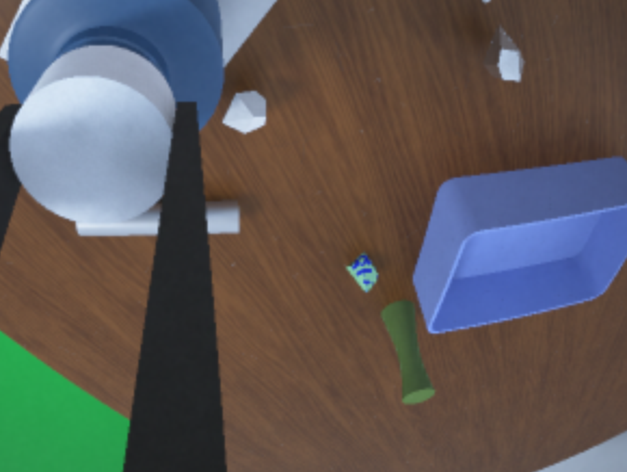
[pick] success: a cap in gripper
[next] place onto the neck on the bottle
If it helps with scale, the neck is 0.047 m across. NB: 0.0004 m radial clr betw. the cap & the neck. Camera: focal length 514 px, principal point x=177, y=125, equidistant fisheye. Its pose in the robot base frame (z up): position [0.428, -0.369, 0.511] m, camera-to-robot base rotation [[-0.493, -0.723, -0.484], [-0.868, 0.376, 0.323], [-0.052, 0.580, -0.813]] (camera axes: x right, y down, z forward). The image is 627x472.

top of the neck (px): x=107, y=92
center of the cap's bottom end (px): x=103, y=114
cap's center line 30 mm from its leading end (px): x=91, y=155
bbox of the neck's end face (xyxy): [50, 39, 165, 139]
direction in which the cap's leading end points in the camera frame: [0.00, -0.44, 0.90]
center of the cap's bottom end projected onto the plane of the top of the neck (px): x=110, y=92
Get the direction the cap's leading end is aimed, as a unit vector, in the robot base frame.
[-0.12, 0.13, -0.99]
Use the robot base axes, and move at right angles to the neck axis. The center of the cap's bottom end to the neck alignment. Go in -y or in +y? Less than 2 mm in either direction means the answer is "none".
none
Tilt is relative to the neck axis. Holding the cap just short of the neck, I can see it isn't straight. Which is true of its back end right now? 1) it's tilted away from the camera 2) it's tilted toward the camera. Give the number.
2
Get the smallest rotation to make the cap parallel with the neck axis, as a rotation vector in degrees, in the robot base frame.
[-7, -7, 0]
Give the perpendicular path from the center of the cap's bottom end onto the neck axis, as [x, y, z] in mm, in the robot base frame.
[0.6, 1.1, 0.0]
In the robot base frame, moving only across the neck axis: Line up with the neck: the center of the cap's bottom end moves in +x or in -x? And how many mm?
+x, 0.6 mm
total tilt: 10°
